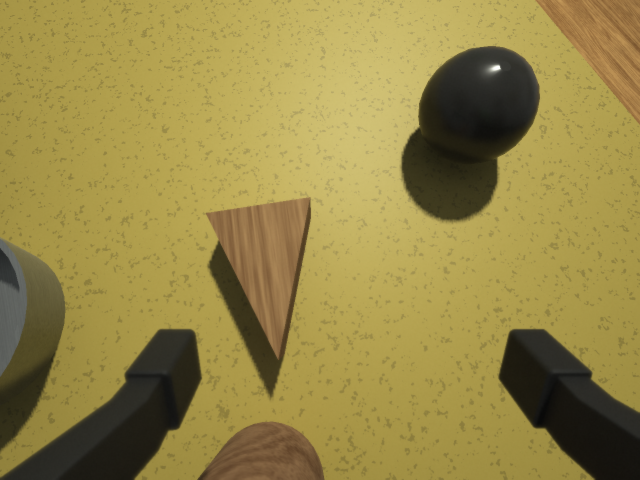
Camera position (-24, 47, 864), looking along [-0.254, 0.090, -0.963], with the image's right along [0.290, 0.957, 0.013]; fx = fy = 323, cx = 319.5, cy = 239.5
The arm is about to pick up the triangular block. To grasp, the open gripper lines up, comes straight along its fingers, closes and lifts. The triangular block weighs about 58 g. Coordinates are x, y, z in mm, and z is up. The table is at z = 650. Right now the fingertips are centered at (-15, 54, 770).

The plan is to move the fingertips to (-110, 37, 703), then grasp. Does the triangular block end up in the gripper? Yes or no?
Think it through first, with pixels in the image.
Open fingertips: (177, 178) and (331, 178)
Their height above the table: 53 mm
Way in: clear.
Between the pads: nothing. They close 24 mm to the side of it.
Answer: No

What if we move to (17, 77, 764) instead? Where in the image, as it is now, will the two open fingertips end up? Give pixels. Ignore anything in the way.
(313, 448) and (617, 446)

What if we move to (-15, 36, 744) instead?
(172, 366) and (412, 365)

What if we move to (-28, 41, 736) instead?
(189, 325) and (408, 325)

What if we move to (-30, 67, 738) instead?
(253, 300) and (470, 300)

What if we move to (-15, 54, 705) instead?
(247, 344) and (425, 344)

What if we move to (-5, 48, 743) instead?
(213, 384) and (455, 383)
